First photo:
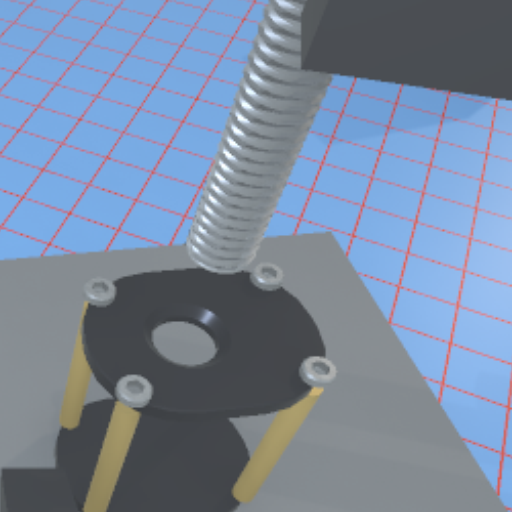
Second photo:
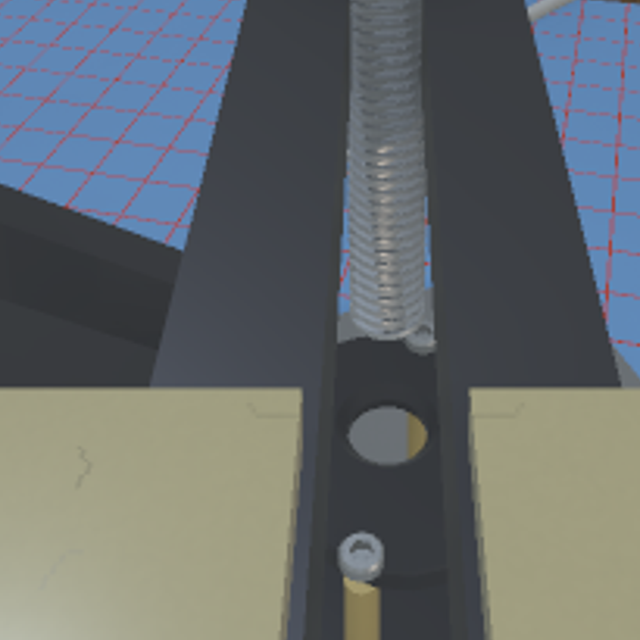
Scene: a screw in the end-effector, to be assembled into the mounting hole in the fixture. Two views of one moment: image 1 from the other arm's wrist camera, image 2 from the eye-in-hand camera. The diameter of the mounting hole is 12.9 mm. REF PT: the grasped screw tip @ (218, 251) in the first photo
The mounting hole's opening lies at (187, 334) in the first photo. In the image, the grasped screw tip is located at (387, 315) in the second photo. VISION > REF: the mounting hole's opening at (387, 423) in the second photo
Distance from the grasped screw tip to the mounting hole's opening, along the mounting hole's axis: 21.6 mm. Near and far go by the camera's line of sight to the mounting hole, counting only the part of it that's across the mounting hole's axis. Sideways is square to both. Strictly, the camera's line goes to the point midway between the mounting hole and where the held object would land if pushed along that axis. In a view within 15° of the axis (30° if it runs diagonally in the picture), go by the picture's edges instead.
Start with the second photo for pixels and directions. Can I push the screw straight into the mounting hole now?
Yes. It's lined up and straight, so slide it straight in.
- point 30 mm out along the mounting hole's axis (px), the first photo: (233, 212)
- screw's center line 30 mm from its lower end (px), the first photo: (279, 93)
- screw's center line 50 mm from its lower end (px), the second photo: (387, 28)
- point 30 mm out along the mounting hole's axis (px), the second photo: (388, 271)
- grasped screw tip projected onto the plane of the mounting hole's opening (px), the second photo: (386, 422)
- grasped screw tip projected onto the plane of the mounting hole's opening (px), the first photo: (186, 335)

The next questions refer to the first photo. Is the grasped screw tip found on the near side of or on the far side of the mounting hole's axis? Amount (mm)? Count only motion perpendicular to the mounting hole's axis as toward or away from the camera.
0 mm
